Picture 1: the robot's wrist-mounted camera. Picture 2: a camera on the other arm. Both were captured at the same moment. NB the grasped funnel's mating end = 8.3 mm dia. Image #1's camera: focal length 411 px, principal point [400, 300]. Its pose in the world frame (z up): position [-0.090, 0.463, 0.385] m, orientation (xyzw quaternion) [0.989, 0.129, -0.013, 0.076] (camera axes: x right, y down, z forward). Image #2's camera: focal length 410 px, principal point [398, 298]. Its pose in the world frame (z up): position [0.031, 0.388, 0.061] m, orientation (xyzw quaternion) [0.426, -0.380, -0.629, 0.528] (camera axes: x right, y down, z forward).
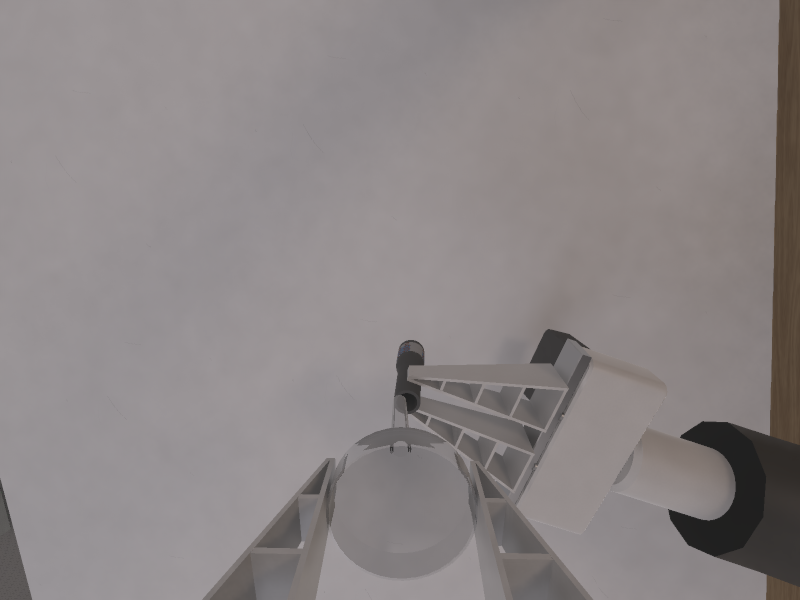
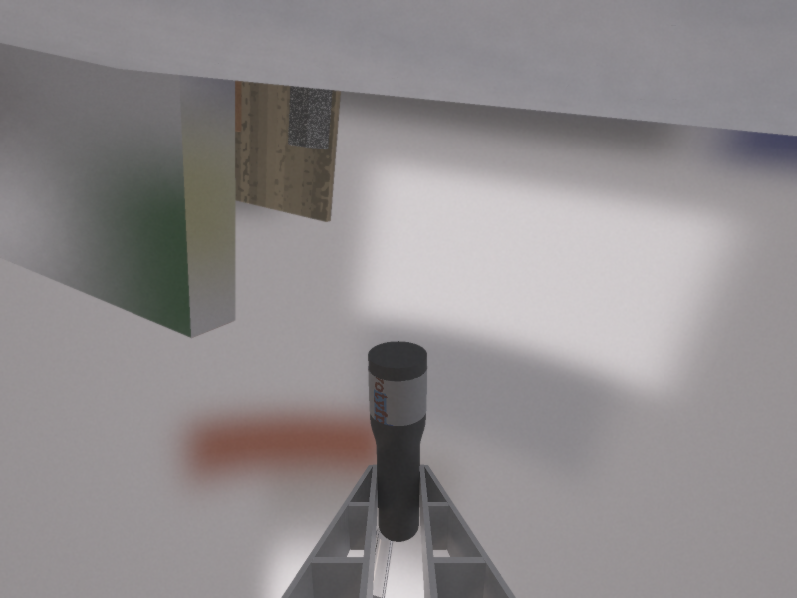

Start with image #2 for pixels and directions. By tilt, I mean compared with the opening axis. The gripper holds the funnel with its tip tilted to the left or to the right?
The tip is tilted to the right.
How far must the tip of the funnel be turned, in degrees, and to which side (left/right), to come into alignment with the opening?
8 degrees, left
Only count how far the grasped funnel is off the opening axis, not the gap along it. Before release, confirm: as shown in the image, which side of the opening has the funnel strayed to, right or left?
Left
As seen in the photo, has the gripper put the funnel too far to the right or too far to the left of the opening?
It has put it too far to the left.
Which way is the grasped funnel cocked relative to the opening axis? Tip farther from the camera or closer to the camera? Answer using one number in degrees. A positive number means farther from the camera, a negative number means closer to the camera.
1
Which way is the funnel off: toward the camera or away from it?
Away from the camera, 5.3 mm.
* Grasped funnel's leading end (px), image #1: [399, 401]
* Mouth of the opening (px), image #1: [406, 402]
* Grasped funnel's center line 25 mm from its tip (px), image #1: [400, 424]
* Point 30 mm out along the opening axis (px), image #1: [403, 437]
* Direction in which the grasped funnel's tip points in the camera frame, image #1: [-0.01, -0.16, 0.99]
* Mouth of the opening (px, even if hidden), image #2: [398, 524]
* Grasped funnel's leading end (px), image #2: [385, 533]
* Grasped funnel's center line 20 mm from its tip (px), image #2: [378, 574]
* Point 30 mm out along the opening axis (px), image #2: [399, 587]
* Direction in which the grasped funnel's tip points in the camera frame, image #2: [0.14, -0.95, -0.29]
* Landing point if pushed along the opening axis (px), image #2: [384, 511]
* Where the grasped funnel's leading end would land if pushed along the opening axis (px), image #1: [400, 391]
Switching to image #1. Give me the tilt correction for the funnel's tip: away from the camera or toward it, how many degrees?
Toward the camera, 8°
